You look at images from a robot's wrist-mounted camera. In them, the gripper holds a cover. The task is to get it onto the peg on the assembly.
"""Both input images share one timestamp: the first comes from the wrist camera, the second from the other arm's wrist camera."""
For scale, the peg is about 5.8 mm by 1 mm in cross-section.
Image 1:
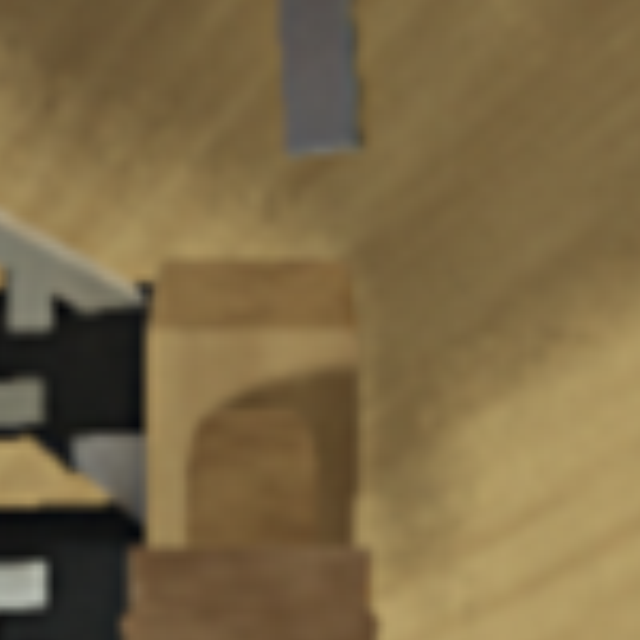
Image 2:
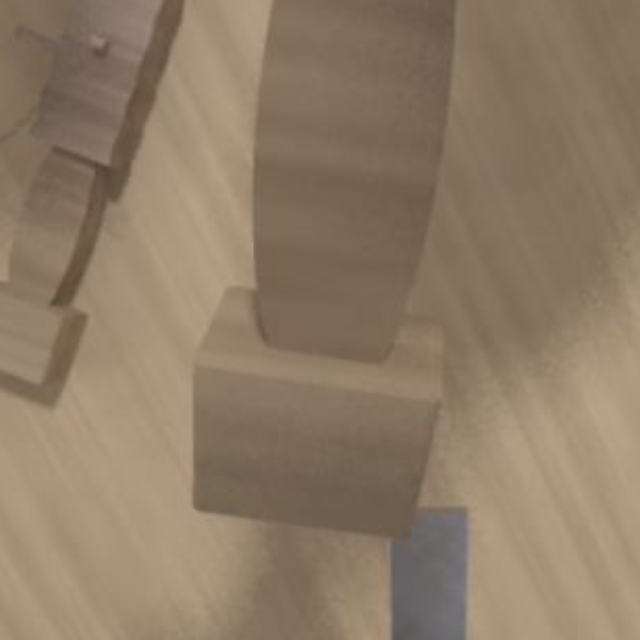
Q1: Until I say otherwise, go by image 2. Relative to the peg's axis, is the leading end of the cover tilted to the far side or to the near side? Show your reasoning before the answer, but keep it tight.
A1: If it were straight, the cover would be seen about 64° from end-on
It's seen about 48° from end-on
Its back end leans 64 - 48 = 16° to the near side, so its leading end points to the far side
Final answer: Far side
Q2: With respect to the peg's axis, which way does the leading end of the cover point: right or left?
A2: Left
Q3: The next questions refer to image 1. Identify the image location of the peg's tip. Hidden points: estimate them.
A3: (247, 551)
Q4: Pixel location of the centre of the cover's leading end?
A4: (251, 397)
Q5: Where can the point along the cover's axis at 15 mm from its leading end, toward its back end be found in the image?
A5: (251, 508)
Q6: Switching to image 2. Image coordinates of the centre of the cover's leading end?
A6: (311, 480)
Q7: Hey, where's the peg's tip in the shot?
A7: (428, 510)
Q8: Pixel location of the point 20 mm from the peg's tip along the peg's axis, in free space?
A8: (428, 226)
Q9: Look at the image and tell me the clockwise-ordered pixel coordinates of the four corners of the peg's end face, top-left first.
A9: (387, 506), (468, 506), (469, 513), (386, 513)
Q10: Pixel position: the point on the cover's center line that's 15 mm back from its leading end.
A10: (334, 293)
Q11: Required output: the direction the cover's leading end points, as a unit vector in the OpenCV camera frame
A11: [-0.17, 0.80, 0.57]
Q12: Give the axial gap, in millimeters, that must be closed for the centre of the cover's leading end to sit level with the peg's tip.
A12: 2.5 mm
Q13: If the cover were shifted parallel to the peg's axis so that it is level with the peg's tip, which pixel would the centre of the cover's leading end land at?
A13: (313, 511)
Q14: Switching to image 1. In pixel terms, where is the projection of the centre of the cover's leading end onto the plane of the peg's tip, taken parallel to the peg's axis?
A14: (238, 390)
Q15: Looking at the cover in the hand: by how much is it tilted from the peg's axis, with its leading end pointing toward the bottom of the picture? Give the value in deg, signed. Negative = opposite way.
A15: -10
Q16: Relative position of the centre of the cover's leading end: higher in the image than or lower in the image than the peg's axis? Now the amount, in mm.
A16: 8.1 mm higher
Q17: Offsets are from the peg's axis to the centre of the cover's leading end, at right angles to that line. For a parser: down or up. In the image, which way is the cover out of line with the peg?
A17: up
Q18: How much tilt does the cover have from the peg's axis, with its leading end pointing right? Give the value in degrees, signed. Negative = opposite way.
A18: 15
